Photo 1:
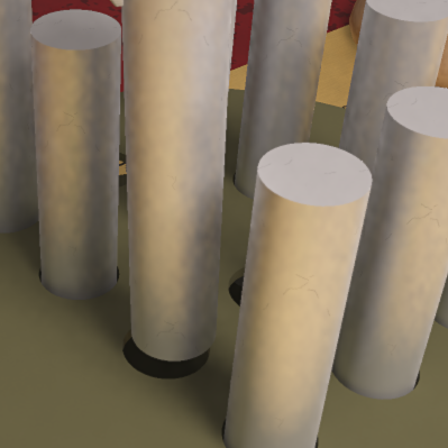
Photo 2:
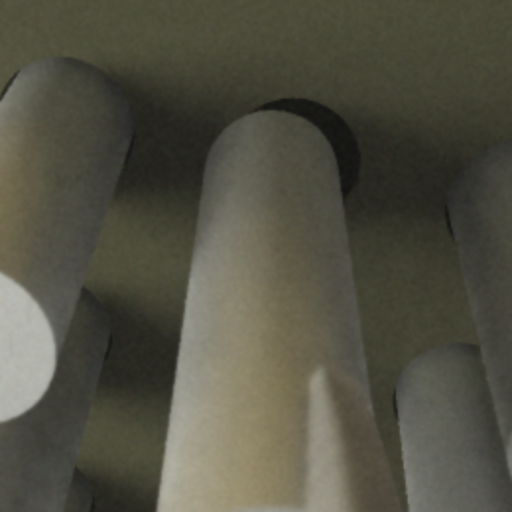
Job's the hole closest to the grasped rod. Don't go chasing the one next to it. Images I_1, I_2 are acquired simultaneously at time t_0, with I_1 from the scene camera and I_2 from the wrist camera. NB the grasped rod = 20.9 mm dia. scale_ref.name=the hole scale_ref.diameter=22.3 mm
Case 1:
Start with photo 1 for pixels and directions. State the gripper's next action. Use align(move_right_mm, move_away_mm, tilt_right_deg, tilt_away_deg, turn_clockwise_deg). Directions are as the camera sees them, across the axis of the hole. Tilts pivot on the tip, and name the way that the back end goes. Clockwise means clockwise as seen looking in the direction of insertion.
align(-1.7, 3.1, 3, 1, 0)

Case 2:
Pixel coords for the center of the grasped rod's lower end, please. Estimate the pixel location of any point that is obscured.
(173, 330)

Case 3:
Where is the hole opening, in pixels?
(166, 347)

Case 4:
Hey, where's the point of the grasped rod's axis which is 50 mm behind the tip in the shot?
(175, 161)

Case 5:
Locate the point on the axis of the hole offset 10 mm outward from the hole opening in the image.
(167, 318)

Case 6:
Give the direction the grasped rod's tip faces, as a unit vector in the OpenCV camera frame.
[0.03, 0.77, 0.64]

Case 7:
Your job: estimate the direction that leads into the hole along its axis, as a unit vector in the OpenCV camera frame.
[-0.02, 0.78, 0.63]

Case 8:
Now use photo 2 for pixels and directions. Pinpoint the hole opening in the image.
(292, 167)

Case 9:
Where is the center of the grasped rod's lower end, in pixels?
(271, 178)

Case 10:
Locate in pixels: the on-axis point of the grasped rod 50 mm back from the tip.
(271, 312)

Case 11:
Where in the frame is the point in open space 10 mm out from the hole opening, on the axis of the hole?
(291, 190)

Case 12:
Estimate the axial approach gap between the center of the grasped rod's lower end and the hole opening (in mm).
9.0 mm

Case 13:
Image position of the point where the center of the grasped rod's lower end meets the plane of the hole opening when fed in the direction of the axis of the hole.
(272, 158)

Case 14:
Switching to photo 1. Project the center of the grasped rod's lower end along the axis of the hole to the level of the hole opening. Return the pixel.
(171, 356)

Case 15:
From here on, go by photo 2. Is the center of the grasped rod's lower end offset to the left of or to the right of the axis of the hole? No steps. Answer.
left
